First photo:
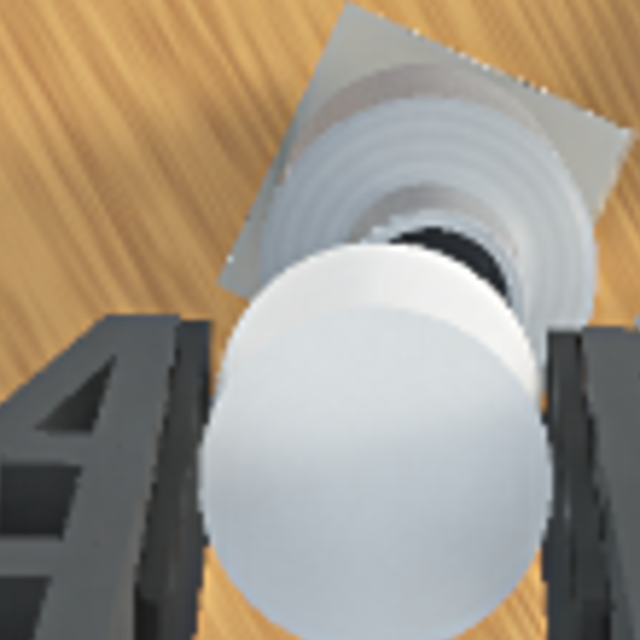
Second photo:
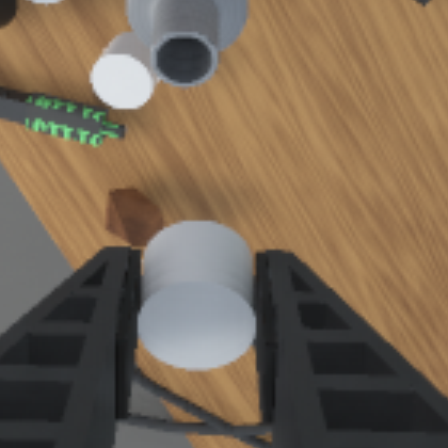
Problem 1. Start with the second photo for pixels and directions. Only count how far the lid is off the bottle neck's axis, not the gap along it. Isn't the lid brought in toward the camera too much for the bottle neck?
No
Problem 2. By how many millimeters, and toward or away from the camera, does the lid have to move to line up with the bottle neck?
3.6 mm toward the camera.
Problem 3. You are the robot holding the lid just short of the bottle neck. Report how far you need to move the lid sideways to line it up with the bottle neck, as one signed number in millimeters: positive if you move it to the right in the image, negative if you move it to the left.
-4.5 mm
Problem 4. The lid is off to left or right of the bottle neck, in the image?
Right
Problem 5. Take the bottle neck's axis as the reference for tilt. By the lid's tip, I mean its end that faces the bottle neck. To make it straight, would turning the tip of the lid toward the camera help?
Yes
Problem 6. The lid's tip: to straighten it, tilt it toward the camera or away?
Toward, by 5°.
